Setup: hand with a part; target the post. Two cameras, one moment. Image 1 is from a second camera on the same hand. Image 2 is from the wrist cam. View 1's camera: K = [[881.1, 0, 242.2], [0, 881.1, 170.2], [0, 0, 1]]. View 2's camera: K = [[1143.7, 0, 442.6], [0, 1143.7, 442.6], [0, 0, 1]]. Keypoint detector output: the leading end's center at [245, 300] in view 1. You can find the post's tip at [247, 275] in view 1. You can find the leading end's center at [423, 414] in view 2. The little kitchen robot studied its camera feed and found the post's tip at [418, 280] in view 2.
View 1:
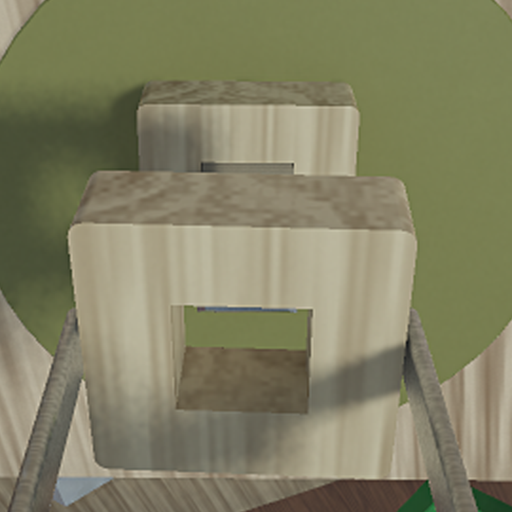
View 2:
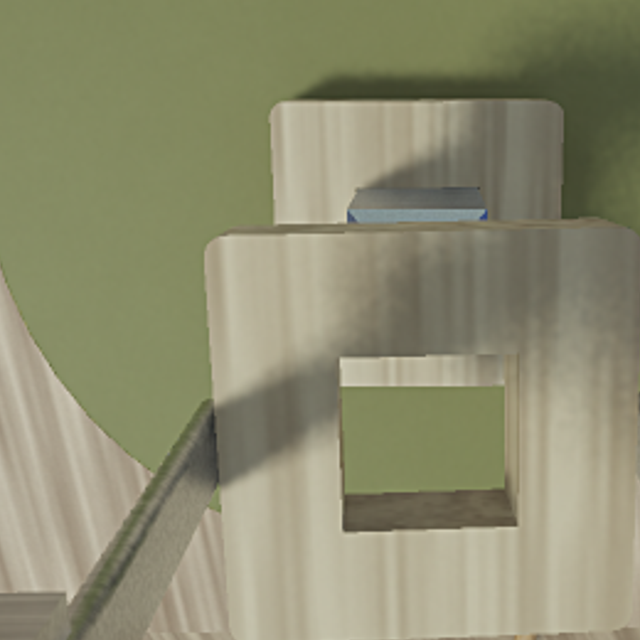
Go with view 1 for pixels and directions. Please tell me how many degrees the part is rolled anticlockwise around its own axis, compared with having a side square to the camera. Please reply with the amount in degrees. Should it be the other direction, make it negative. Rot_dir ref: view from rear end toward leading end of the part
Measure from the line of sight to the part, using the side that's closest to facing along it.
3
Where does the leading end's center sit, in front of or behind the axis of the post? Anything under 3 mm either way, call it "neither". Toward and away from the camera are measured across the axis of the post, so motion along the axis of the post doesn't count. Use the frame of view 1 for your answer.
in front
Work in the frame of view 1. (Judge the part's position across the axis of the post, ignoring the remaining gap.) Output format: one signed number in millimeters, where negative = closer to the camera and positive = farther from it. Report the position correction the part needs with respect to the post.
15
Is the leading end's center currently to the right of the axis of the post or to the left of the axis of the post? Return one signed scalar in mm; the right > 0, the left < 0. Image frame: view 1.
0
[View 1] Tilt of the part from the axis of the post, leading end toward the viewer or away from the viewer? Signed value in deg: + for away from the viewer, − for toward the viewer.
-3
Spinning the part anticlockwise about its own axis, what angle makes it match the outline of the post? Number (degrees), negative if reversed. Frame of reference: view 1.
-1
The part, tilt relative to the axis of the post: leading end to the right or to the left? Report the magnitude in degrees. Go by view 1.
3° right
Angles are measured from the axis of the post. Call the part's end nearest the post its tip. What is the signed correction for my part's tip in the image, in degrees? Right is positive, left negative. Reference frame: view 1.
-3°
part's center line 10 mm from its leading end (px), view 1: [243, 332]
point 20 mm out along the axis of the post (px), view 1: [248, 325]
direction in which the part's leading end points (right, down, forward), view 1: [0.05, -0.49, 0.87]
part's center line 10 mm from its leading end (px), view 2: [426, 430]
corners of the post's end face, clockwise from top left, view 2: [358, 222], [476, 221], [475, 337], [361, 338]
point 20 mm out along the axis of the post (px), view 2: [417, 303]
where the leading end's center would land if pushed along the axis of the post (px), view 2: [423, 363]
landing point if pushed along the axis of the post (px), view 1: [245, 221]
